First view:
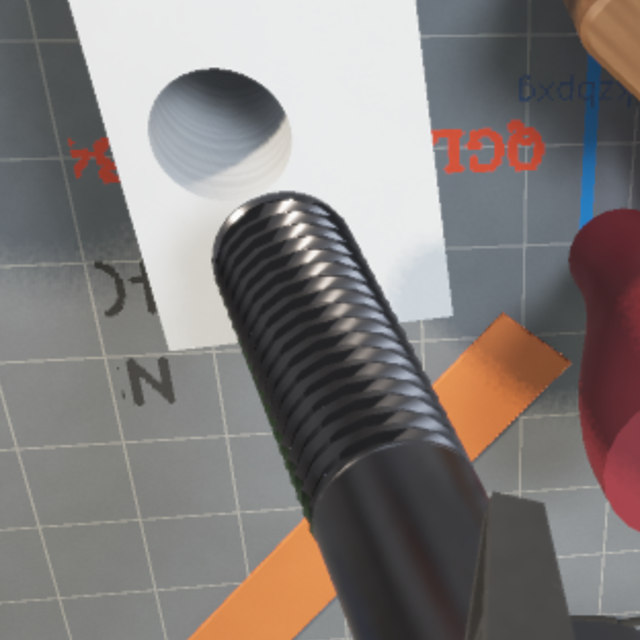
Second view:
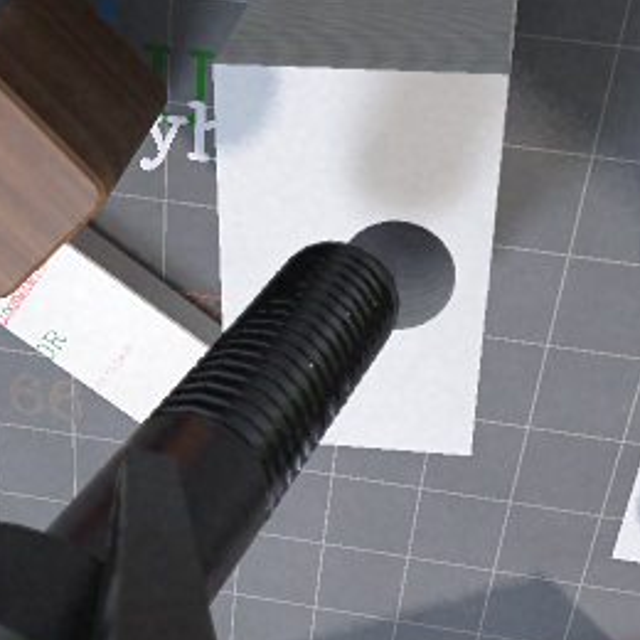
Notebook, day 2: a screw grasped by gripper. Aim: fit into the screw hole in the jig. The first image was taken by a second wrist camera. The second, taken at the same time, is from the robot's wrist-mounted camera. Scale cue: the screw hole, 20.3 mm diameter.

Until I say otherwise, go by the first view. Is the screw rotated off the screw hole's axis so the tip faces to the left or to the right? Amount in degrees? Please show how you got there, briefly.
Tip at [282, 253]
50 mm back along its center line: [382, 475]
If it were straight, that would be at [292, 475]
The difference has a component of 90.7 px to the right
At about 8.96 px/mm, that's 90.7 / 8.96 = 10.1 mm
Its tail end leans asin(10.1 / 50) = 12° that way, so its tip points to the left
Answer: 12 degrees left
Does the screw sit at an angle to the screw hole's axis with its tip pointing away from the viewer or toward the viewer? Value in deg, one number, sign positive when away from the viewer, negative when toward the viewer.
-1
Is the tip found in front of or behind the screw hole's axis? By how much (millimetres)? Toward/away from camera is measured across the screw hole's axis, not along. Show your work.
The first view: tip at [282, 253], screw hole at [220, 136]
The second view: tip at [339, 299], screw hole at [395, 276]
Let g be the gap along the axis, d the offset away from the first view's camera, and s the offset to the right in the first view
s ≈ 8.2 mm
In the first view it looks 14.4 mm out along the axis: 0.42 g + 0.91 d - 0.04 s = 14.4
In the second view it looks 4.8 mm out along the axis: 0.45 g - 0.89 d - 0.06 s = 4.8
Solving: g = 22.9 mm, d = 5.6 mm
Answer: 5.6 mm behind
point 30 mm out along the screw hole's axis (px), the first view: [218, 238]
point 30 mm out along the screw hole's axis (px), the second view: [378, 366]
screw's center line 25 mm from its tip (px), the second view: [283, 370]
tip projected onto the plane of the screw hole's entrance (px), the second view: [355, 235]
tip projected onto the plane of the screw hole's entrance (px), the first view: [278, 176]
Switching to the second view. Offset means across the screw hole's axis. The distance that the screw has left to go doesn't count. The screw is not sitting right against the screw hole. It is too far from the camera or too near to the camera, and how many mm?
Too near to the camera, by 5.9 mm.
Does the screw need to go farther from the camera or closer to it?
Farther from the camera, by 5.9 mm.
